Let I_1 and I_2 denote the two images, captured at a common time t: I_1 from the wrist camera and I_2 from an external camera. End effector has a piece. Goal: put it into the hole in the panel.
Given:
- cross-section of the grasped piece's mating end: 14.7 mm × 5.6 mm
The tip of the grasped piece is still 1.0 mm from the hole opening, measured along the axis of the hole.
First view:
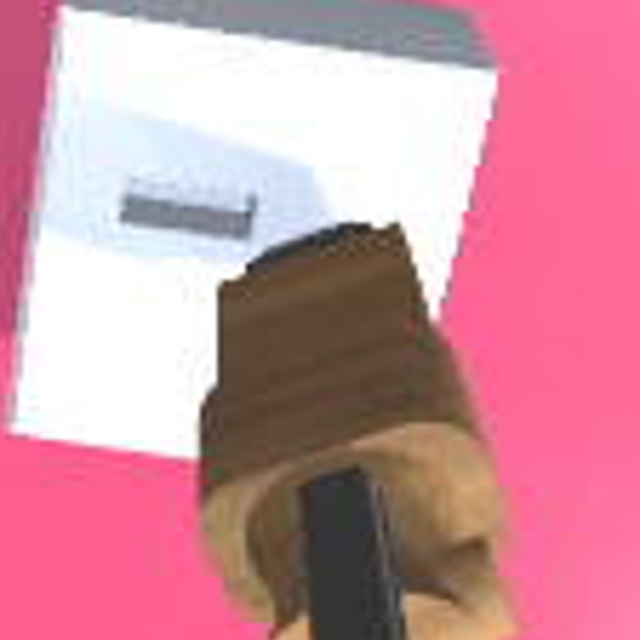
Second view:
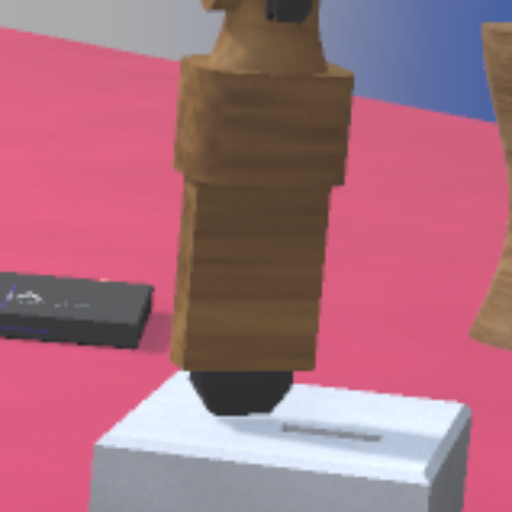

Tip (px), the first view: (313, 246)
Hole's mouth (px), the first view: (187, 210)
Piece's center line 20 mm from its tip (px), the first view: (326, 333)
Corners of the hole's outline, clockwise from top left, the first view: (126, 178), (257, 197), (248, 241), (119, 223)
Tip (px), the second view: (237, 412)
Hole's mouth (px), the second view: (331, 432)
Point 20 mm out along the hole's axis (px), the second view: (343, 302)
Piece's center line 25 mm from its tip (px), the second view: (251, 252)
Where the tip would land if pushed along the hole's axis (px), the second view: (237, 418)
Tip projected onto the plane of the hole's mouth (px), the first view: (312, 242)
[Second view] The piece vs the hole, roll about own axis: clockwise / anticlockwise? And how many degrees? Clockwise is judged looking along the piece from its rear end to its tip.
29.9° anticlockwise
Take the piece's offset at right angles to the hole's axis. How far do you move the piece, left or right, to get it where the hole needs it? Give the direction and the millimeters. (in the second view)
14.4 mm right
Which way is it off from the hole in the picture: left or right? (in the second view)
Left
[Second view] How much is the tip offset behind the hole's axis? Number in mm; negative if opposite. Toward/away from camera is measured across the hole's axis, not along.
+4.0
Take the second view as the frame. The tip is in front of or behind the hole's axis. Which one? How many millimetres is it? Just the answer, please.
4.0 mm behind
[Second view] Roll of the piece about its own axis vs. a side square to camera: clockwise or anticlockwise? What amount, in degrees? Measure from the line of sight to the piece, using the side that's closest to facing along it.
20.6° anticlockwise
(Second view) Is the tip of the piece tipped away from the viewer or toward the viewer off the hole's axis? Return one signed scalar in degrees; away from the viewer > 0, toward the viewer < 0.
+2.4
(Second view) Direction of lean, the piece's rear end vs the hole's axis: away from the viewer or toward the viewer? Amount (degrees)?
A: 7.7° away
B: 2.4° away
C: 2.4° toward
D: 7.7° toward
C
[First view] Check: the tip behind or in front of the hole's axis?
Behind
